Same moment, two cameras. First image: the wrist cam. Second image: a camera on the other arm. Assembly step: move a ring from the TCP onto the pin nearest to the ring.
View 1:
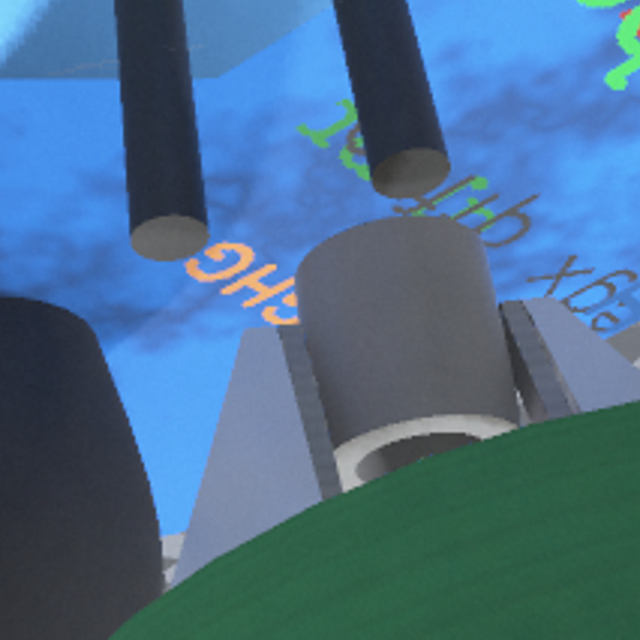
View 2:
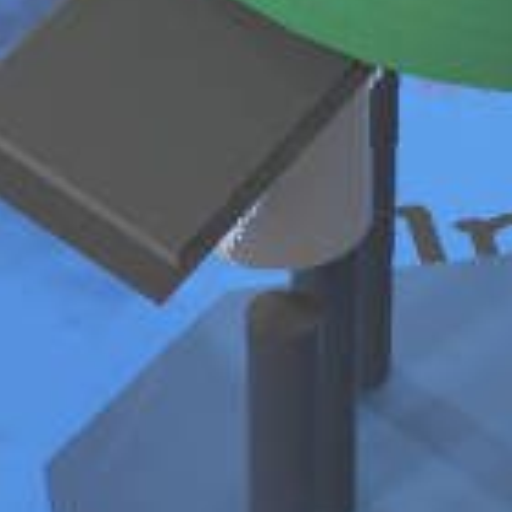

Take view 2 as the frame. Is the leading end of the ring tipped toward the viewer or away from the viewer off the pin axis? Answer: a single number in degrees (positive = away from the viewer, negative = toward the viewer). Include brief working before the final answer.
Leading end at [283, 219]
10 mm back along its center line: [279, 137]
If it were straight, that would be at [283, 139]
The difference has a component of 2.3 px away from the viewer
At about 6.15 px/mm, that's 2.3 / 6.15 = 0.4 mm
Its back end leans asin(0.4 / 10) = 2° that way, so its leading end points toward the viewer
Answer: -2

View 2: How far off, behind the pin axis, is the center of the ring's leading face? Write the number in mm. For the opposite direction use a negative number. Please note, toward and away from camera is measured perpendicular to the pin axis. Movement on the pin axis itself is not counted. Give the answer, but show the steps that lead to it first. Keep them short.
View 2: leading end at [283, 219], pin at [283, 313]
View 1: leading end at [389, 267], pin at [410, 174]
Let g be the gap along the axis, d the offset away from view 2's camera, and s the offset to the right in view 2
s ≈ -0.1 mm
In view 2 it looks 9.5 mm out along the axis: 0.76 g + 0.65 d = 9.5
In view 1 it looks -3.8 mm across the axis (right is positive): -0.97 d - 0.25 s = -3.8
Solving: g = 9.1 mm, d = 3.9 mm
Answer: +3.9
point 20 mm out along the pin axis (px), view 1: [450, 351]
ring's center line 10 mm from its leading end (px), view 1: [405, 361]
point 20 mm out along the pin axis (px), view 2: [283, 157]
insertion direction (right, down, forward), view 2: [0.06, 0.73, 0.68]
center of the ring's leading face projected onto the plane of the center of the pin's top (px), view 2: [282, 288]
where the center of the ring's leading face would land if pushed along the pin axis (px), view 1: [374, 190]
